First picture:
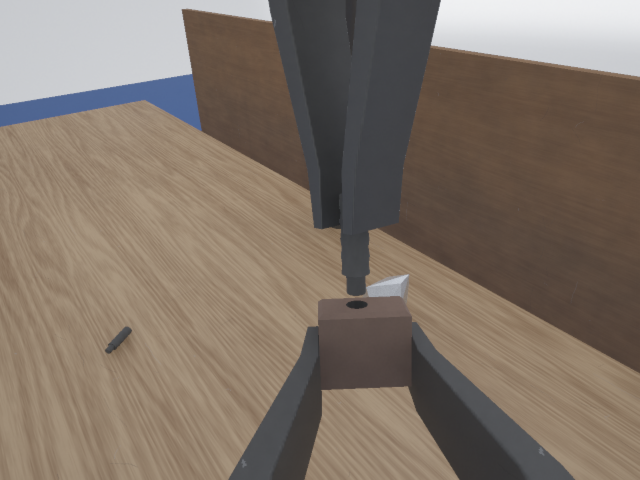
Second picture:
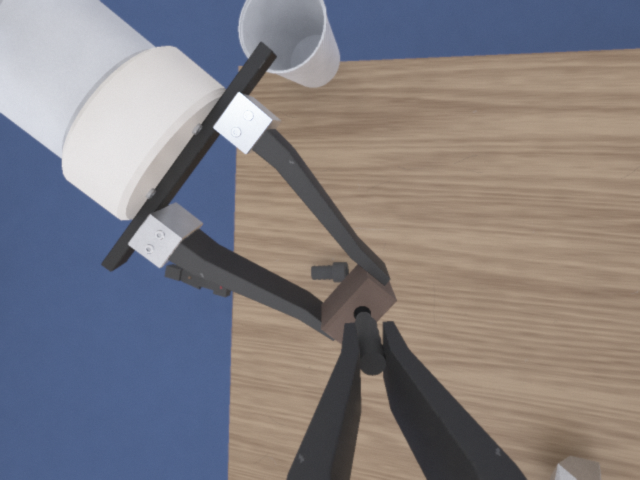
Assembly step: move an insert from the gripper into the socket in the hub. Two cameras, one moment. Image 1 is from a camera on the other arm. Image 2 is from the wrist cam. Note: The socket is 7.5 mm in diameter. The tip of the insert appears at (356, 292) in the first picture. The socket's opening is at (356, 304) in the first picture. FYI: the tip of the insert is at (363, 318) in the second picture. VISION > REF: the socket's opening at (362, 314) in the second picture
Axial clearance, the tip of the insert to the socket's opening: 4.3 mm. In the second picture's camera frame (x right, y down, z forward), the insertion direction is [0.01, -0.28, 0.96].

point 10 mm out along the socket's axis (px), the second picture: (364, 325)
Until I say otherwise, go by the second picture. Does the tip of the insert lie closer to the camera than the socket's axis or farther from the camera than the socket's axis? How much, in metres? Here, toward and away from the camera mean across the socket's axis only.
0.0001 m farther
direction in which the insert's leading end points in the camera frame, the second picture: [0.01, -0.27, 0.96]
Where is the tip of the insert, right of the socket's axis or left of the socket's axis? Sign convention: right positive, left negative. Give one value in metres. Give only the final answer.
+0.0002
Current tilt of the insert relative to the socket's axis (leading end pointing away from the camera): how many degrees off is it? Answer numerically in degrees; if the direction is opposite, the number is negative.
0
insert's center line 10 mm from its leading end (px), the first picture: (355, 264)
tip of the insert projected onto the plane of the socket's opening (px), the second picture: (362, 314)
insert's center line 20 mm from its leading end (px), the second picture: (368, 343)
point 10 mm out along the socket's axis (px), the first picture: (356, 276)
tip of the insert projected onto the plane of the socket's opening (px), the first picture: (356, 304)
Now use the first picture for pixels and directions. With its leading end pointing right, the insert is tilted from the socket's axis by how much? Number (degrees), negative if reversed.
0
